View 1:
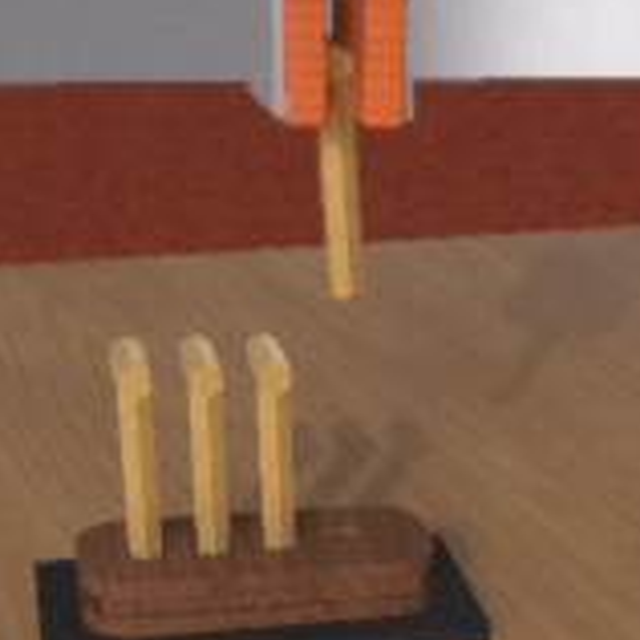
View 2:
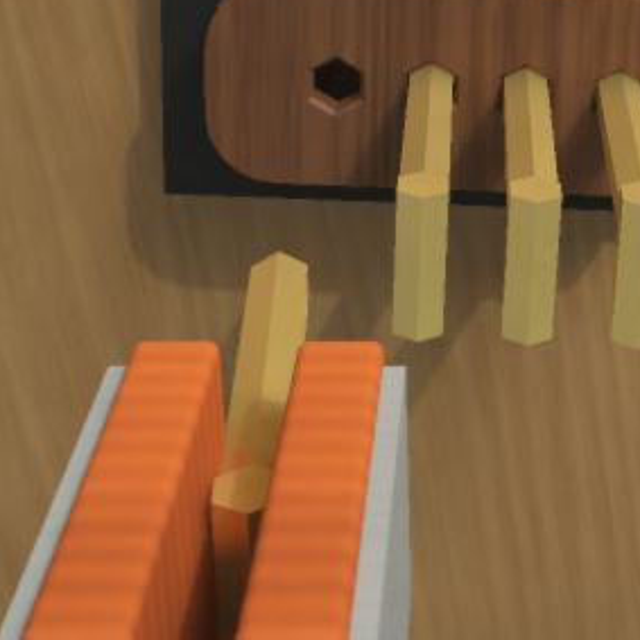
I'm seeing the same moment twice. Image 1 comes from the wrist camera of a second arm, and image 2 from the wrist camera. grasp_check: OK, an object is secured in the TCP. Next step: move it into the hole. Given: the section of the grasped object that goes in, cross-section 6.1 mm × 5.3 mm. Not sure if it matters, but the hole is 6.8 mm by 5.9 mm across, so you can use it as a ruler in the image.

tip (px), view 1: [347, 294]
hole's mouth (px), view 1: [342, 536]
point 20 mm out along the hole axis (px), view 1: [341, 433]
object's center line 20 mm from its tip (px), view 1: [338, 177]
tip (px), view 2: [280, 278]
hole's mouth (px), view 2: [336, 86]
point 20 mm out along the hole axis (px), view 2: [320, 158]
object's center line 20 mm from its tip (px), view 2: [267, 389]
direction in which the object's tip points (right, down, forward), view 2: [-0.08, -0.26, 0.96]
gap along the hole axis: 45.0 mm
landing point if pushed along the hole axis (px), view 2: [323, 90]
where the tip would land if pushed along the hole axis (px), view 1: [350, 534]
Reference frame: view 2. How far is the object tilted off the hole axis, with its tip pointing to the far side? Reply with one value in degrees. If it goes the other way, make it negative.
4.1
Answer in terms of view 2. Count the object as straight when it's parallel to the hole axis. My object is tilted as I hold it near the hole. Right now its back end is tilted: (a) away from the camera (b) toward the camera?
b
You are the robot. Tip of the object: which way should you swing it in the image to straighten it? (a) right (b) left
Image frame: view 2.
a
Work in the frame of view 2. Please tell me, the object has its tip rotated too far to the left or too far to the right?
Too far to the left.
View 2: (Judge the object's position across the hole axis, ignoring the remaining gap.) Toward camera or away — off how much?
0.9 mm away from the camera.
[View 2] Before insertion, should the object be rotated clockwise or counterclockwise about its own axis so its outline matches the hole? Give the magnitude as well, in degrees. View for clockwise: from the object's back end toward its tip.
2.9° clockwise
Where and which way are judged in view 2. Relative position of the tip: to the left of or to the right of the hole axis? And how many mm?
1.3 mm left
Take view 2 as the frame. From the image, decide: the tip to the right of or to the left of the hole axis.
left
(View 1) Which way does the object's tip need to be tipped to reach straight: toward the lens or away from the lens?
Toward the lens, by 4.1°.
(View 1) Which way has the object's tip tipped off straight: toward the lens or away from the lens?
Away from the lens, by 4.1°.
